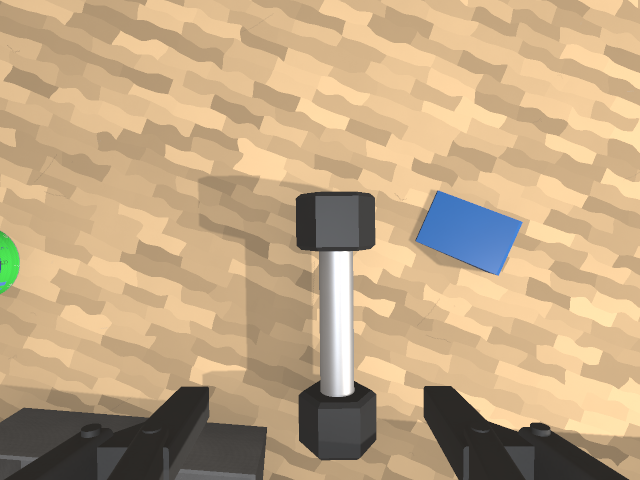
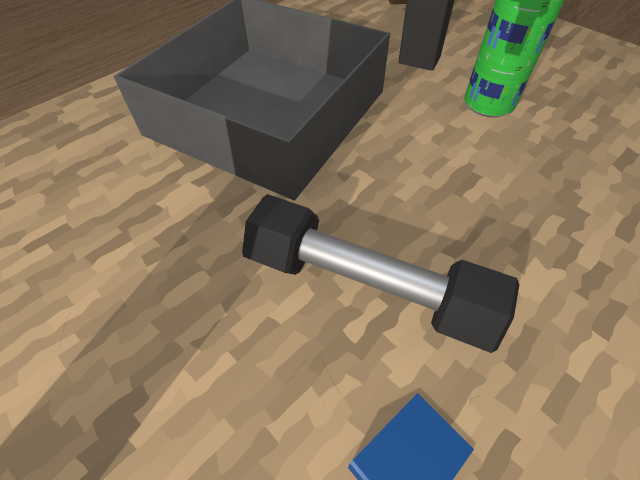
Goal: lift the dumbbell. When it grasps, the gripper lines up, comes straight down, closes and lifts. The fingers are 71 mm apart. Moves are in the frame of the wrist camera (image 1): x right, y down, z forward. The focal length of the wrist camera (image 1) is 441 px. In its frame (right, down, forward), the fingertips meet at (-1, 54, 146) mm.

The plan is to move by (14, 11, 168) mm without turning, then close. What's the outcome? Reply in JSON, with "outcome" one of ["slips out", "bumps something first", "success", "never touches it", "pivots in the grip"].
{"outcome": "success"}

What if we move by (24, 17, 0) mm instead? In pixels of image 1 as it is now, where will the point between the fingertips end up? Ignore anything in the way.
(388, 452)

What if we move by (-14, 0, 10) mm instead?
(277, 392)

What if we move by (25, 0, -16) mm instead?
(401, 421)

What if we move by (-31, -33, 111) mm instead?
(264, 275)

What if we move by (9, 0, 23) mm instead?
(341, 380)

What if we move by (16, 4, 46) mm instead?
(354, 372)

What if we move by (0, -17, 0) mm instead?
(316, 352)
